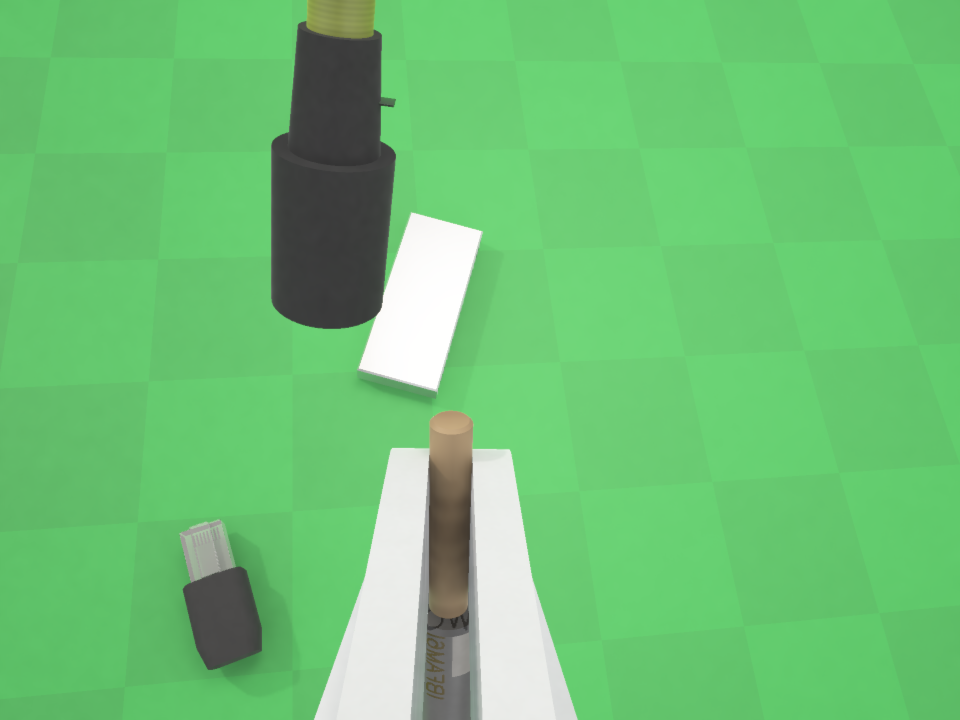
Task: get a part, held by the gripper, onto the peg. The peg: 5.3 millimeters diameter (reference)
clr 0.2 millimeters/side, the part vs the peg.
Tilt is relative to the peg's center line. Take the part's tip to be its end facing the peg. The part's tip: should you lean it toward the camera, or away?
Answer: toward
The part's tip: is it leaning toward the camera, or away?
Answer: away
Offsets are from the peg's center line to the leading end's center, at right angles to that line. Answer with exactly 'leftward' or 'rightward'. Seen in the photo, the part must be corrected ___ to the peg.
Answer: rightward
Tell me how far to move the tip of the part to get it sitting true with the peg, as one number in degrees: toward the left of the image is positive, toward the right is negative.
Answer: -5.8°
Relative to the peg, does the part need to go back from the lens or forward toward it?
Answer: Forward toward the lens, 30.5 mm.
